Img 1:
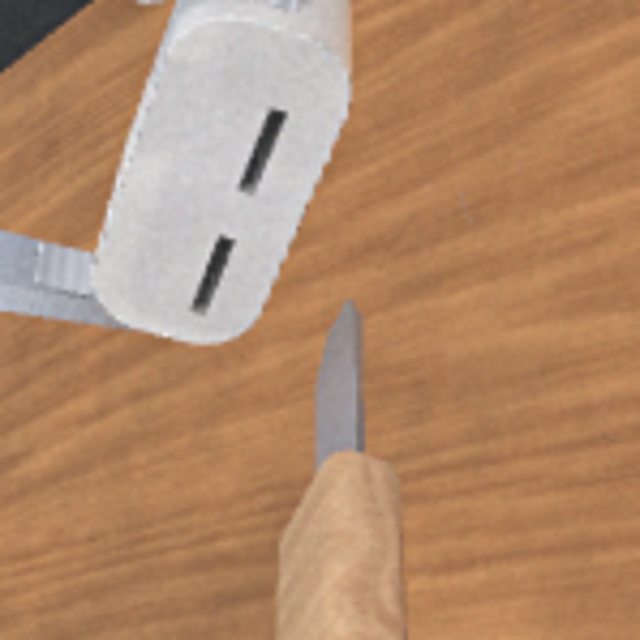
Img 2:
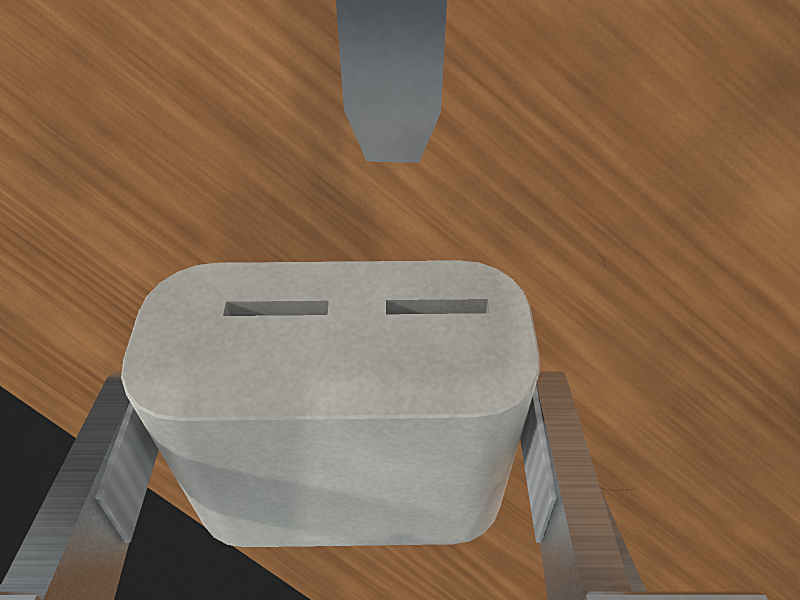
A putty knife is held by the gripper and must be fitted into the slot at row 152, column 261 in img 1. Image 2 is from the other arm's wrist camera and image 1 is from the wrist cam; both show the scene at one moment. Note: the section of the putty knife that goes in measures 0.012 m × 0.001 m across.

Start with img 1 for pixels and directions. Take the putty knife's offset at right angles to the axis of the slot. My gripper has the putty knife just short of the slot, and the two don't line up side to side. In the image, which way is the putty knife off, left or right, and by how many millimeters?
Right, 11 mm
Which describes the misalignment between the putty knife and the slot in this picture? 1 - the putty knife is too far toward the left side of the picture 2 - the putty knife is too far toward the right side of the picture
2
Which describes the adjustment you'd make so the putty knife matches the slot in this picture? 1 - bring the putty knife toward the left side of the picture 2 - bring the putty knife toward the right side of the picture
1
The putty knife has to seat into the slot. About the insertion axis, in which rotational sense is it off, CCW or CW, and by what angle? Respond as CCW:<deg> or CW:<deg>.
CW:3
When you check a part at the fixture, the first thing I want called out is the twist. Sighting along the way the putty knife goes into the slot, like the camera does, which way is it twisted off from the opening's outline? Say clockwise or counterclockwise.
clockwise
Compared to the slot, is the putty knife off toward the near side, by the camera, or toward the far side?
Toward the far side, 20 mm.
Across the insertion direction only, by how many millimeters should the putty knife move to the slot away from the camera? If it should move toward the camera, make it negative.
-20 mm
